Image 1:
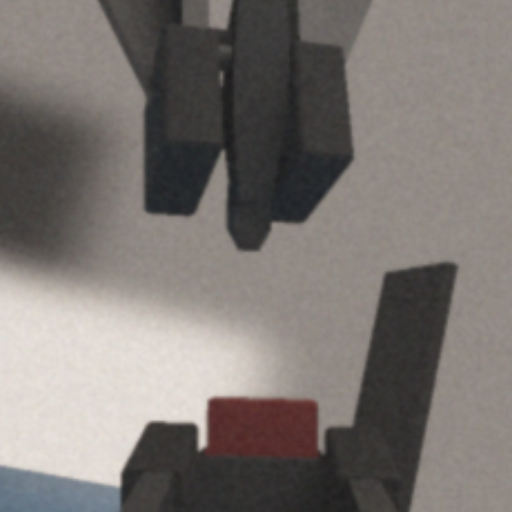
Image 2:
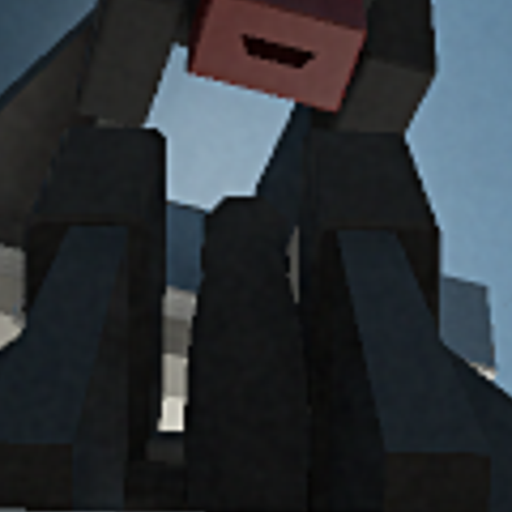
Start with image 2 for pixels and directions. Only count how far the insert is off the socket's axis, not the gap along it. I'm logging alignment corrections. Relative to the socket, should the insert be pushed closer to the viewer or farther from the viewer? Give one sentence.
It should be pushed closer to the viewer.
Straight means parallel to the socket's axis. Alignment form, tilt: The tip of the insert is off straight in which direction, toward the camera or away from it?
The tip is off straight by 4° toward the camera.
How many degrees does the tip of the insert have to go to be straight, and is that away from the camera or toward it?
4°, away from the camera
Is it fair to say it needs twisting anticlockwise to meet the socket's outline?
No
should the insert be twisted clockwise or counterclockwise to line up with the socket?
clockwise
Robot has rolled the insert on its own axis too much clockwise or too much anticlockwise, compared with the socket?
anticlockwise
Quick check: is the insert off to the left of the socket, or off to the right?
It's off to the left.
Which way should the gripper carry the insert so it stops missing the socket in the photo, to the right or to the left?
It should carry it to the right.
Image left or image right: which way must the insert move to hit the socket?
Image right
